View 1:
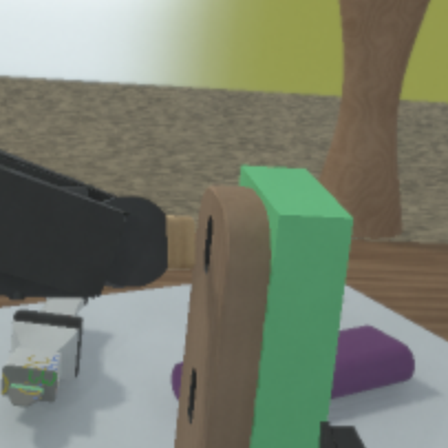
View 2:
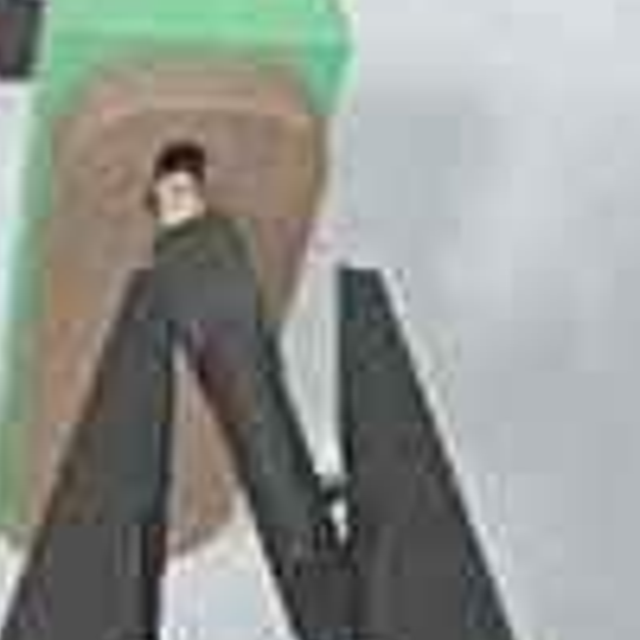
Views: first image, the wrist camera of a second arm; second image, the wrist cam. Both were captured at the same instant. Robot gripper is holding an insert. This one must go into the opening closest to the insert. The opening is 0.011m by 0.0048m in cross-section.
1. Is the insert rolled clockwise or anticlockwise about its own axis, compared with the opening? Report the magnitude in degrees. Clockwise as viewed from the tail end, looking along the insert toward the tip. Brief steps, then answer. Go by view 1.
Across its tip, its midline runs from (191, 217) to (192, 268)
Matched to the opening, that would run from (194, 218) to (188, 266)
So it's rolled about 22° anticlockwise
Answer: 22° anticlockwise
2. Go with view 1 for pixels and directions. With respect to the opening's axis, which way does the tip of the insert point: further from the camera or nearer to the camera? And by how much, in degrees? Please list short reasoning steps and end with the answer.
If it were straight, the insert would be seen about 79° from end-on
It's seen about 68° from end-on
Its tail end leans 79 - 68 = 11° nearer to the camera, so its tip points further from the camera
Answer: 11° further
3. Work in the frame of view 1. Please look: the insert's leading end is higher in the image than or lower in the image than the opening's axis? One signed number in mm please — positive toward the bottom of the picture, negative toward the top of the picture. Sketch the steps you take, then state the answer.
Tip at (191, 242), opening at (208, 244)
Gap along the axis ≈ 3.3 mm
Pushed straight in, it lands at (208, 243)
Its miss has a component of 0.9 px toward the top of the picture
Scale that way ≈ 5.2 px/mm
Offset = 0.9 / 5.2 = 0.2 mm
Answer: -0.2
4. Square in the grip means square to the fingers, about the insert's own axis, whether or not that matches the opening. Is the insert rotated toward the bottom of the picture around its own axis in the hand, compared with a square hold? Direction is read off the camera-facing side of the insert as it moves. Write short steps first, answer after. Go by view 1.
Across its tip, its midline runs from (191, 217) to (192, 268)
Square in the fingers, that would run from (193, 217) to (190, 267)
So it's rolled about 12° toward the top of the picture
Answer: No
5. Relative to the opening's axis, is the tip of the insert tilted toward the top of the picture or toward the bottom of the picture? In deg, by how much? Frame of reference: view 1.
2° up
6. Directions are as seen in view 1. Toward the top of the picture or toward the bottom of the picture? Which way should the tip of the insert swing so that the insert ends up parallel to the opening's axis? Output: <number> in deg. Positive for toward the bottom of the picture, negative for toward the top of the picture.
2
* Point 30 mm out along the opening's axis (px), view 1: (55, 237)
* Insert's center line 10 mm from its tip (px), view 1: (143, 242)
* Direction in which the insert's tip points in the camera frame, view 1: [0.95, 0.06, 0.31]
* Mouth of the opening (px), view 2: (177, 180)
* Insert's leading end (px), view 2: (180, 203)
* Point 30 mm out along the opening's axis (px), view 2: (205, 440)
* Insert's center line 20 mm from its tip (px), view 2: (238, 366)
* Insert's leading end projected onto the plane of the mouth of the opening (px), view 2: (177, 179)
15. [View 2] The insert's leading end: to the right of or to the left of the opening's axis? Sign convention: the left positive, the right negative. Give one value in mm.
0.0
